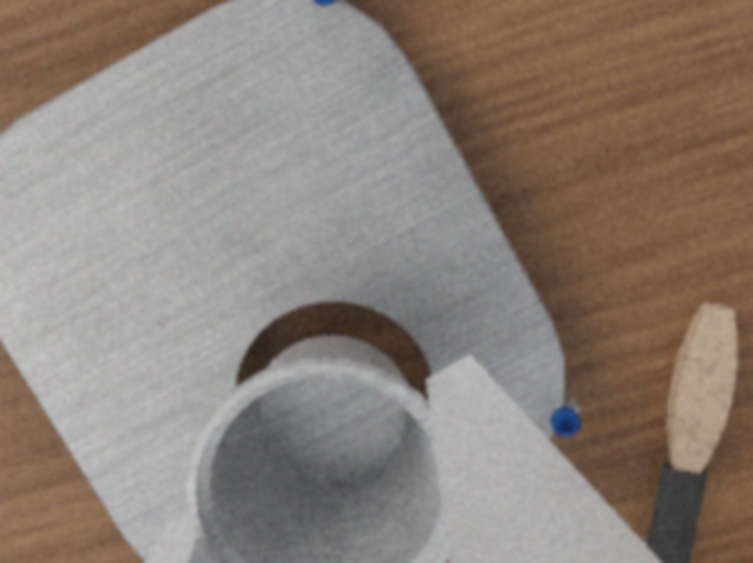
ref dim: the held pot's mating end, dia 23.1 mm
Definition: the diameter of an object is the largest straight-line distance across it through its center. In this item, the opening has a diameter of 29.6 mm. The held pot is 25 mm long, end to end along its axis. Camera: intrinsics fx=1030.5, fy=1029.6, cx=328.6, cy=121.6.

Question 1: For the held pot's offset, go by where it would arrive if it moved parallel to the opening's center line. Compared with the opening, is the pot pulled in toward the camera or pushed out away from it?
Pushed out
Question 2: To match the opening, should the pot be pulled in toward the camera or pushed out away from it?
Pulled in
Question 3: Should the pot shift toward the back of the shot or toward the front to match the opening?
Toward the front
